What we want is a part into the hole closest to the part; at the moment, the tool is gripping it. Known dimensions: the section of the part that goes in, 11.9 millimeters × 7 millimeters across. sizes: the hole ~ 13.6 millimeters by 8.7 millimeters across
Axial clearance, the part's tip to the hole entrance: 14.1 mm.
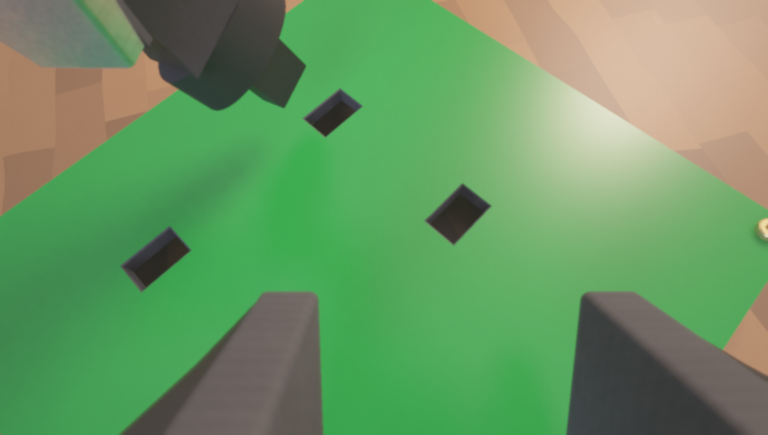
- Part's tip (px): [285, 84]
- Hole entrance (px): [332, 112]
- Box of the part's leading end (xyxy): [266, 60, 306, 108]
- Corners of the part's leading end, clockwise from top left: [286, 60], [306, 66], [284, 108], [266, 100]
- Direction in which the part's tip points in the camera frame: [0.39, 0.23, 0.89]
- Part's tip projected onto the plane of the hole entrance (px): [298, 119]

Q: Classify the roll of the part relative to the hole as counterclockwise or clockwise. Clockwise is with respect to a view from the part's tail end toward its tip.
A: Counterclockwise

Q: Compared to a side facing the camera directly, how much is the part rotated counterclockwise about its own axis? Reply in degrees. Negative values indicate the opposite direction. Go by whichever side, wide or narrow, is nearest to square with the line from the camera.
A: 15

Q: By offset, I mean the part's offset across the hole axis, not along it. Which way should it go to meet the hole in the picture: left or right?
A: Right

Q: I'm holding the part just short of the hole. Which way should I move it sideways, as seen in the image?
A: Right.

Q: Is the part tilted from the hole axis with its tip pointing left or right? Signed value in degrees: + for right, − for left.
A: 22

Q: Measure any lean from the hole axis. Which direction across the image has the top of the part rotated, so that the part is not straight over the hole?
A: Left

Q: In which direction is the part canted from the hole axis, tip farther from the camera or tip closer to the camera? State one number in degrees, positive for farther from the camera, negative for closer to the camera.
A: 3
